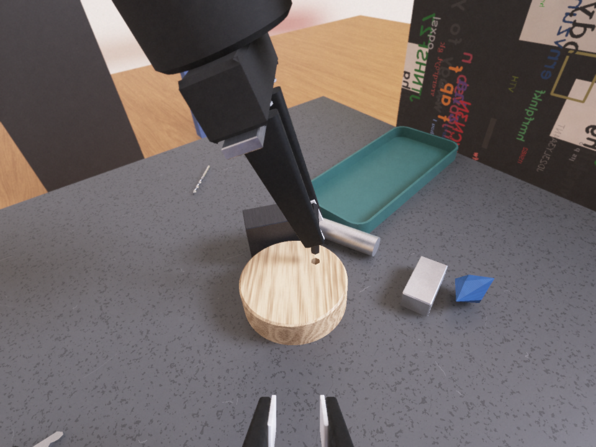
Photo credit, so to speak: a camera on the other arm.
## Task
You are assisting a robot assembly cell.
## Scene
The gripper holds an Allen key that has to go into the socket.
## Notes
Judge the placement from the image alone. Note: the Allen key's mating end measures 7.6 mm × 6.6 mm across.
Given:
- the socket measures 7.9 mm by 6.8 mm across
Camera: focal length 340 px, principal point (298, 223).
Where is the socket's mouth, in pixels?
(315, 261)

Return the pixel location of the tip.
(315, 251)

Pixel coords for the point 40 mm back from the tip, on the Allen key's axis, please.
(313, 213)

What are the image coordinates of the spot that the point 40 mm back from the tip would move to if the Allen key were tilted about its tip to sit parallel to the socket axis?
(313, 213)

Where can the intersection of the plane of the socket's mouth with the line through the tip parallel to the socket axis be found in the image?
(315, 261)

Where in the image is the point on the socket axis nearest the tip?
(315, 251)

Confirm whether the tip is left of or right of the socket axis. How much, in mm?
Right, 0.1 mm

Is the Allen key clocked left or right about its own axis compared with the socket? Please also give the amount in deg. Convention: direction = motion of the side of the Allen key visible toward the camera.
Unclear from this view: somewhere between 22° left and 12° right. I'd look again from closer, or from another side.

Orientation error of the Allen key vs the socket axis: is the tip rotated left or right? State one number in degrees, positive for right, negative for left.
0

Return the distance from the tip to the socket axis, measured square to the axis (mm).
0.1 mm
